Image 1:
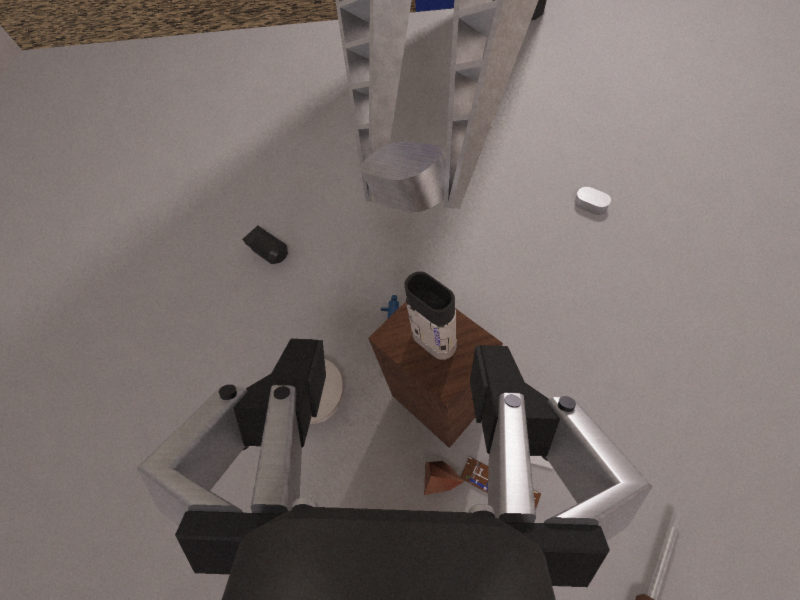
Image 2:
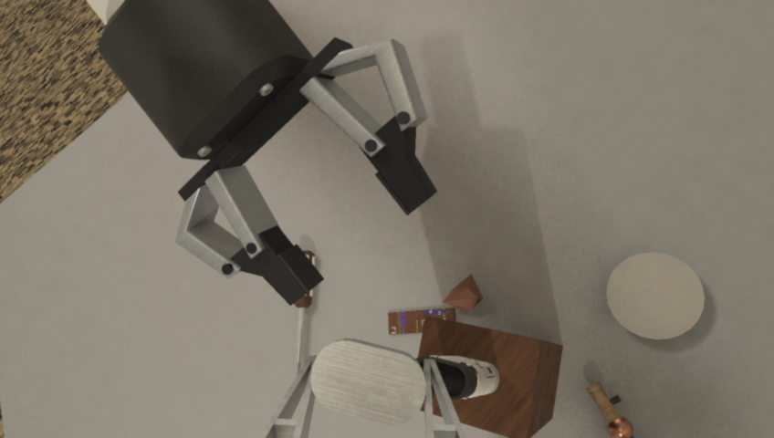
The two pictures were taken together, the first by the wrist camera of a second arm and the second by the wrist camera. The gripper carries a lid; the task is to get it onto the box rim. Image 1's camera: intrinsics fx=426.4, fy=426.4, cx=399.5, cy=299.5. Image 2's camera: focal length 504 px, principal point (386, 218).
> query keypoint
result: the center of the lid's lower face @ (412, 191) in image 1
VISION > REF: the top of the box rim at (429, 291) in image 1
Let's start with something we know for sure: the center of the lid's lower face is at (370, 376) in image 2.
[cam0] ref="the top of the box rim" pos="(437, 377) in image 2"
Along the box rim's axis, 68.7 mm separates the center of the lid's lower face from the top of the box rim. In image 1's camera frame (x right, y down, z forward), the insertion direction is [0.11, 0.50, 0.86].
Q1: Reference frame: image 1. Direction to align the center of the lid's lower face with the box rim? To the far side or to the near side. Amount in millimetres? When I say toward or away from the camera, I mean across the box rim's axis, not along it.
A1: 1.1 mm to the far side
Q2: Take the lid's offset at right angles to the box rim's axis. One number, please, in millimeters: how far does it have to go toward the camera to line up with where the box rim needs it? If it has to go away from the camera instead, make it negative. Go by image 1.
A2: -1.1 mm
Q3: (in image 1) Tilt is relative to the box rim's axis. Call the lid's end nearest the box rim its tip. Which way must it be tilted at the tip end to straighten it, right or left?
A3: left
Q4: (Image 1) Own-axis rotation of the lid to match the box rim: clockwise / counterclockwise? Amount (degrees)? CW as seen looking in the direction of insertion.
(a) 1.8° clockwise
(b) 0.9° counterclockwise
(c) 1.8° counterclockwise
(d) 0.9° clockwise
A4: c
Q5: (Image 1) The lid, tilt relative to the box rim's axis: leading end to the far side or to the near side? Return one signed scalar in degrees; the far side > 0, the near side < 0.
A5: -17.4
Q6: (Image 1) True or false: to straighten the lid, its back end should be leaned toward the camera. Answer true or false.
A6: true
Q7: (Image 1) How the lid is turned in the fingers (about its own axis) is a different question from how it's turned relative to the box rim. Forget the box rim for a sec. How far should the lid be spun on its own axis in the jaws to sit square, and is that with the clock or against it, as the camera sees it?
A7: 12.2 degrees against the clock
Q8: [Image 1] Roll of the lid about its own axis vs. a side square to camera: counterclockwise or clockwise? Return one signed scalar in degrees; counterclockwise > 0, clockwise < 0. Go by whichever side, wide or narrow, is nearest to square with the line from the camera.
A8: 30.5
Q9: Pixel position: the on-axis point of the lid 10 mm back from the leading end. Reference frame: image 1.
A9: (401, 165)
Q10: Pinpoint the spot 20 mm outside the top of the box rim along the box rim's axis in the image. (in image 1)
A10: (426, 267)
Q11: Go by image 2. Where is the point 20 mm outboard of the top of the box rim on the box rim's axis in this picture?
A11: (421, 379)
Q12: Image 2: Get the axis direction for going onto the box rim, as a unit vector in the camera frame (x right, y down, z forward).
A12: [0.40, 0.25, 0.88]
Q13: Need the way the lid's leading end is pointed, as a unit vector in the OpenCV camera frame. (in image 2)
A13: [0.03, 0.18, 0.98]
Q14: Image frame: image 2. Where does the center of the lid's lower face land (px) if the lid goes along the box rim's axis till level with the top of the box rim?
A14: (440, 372)
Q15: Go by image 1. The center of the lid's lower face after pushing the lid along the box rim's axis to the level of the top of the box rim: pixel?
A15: (424, 293)
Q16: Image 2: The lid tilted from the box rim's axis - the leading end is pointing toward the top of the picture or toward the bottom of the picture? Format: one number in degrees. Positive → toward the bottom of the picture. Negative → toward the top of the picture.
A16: -7.3
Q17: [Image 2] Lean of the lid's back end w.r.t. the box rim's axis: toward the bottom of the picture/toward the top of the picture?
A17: Down
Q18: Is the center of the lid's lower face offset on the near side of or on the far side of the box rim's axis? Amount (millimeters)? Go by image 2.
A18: 1.4 mm to the near side
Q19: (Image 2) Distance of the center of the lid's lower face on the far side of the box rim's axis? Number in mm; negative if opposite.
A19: -1.4
